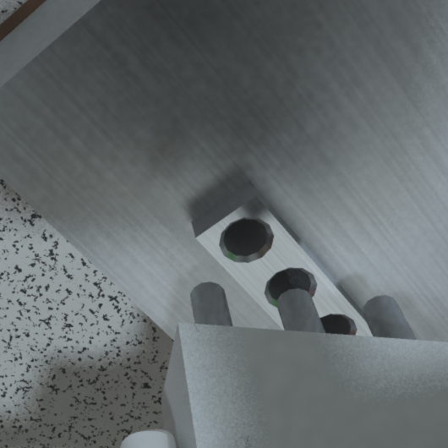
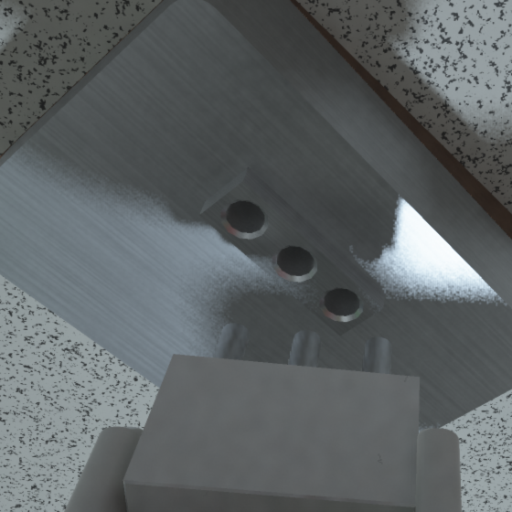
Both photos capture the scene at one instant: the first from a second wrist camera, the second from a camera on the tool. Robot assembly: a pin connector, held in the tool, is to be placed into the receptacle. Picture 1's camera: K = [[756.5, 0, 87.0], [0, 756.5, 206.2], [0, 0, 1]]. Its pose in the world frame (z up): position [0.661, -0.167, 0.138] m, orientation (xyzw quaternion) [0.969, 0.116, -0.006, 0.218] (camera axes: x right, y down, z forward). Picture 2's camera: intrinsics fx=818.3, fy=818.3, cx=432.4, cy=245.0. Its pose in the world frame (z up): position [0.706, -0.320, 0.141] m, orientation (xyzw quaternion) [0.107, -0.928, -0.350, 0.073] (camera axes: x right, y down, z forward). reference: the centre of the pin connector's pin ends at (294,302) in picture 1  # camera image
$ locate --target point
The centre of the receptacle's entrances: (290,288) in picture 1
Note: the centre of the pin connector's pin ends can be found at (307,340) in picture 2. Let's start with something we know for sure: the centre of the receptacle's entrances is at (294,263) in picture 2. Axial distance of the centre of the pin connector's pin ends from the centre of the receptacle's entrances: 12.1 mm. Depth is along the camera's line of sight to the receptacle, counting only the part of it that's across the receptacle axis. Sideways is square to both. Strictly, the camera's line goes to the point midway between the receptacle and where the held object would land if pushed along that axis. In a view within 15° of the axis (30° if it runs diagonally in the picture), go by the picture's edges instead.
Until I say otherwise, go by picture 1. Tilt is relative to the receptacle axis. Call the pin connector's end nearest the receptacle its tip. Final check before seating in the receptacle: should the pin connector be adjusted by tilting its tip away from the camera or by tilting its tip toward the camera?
It should be adjusted by tilting its tip 2° away from the camera.

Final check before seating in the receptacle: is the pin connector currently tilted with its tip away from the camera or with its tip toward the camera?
It is tilted with its tip 2° toward the camera.

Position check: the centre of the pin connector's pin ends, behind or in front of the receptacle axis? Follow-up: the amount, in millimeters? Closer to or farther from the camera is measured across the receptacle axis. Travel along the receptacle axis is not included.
In front, 7.8 mm

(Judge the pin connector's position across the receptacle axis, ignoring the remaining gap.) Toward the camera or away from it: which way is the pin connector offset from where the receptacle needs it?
Toward

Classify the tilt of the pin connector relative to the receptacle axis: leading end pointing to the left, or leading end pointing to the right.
Right

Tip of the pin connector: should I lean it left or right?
Left.

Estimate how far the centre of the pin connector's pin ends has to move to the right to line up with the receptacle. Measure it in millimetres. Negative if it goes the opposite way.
+0.3

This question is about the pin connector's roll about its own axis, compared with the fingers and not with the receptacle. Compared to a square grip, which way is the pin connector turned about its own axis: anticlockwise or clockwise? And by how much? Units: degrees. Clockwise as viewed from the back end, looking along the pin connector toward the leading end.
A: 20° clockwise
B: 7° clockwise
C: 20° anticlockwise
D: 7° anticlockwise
B

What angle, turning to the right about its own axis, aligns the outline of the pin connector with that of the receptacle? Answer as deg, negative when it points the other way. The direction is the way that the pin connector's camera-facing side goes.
+44

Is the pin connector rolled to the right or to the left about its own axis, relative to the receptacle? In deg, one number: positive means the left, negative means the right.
+44
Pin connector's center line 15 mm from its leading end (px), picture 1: (323,383)
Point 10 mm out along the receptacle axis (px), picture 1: (308,330)
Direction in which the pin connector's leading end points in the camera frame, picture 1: [0.00, -0.54, 0.84]
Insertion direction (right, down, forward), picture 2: [0.02, -0.59, 0.81]
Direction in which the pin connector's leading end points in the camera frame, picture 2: [0.00, -0.55, 0.83]
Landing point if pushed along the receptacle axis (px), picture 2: (317,295)
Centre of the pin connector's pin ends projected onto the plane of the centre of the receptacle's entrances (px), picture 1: (273,252)

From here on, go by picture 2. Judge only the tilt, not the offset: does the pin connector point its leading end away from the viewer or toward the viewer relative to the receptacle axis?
Away

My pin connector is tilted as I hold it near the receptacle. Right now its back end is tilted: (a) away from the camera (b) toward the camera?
b
